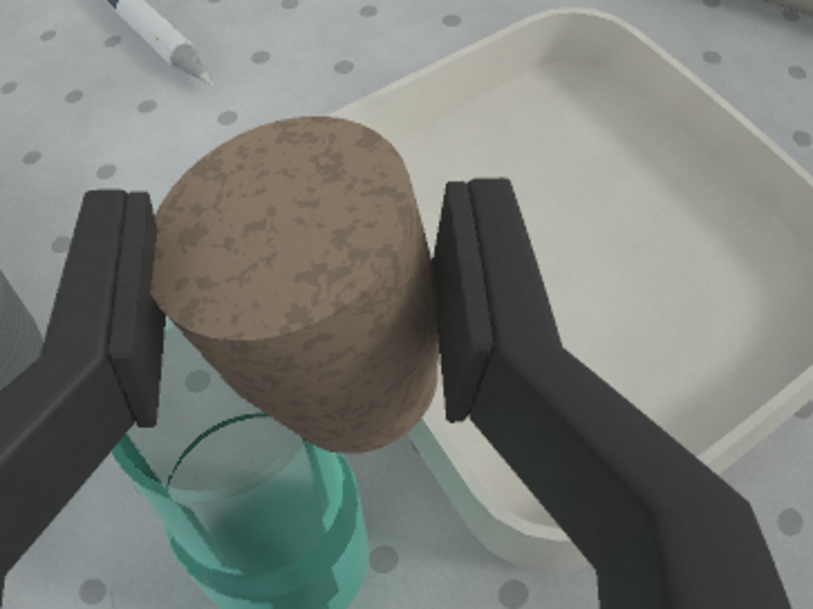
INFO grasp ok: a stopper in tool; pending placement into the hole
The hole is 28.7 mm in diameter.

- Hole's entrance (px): (208, 398)
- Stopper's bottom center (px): (359, 381)
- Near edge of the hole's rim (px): (231, 486)
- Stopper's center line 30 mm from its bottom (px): (287, 245)
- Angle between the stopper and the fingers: 94 degrees
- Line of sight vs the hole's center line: 31 degrees
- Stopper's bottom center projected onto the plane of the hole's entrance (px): (362, 400)
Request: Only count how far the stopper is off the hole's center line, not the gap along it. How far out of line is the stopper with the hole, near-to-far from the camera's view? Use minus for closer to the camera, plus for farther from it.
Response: -8.0 mm
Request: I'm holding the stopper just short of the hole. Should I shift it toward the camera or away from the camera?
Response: I should shift it away from the camera.
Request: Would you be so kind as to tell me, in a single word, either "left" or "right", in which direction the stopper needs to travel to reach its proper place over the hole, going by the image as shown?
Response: left
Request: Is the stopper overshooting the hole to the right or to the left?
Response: right
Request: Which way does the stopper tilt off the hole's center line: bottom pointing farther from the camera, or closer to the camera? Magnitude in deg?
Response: Closer, 5 degrees
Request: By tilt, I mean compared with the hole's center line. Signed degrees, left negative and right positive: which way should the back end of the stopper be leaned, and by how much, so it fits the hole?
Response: +9°
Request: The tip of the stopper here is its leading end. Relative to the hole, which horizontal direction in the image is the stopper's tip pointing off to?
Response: Right
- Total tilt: 11 degrees
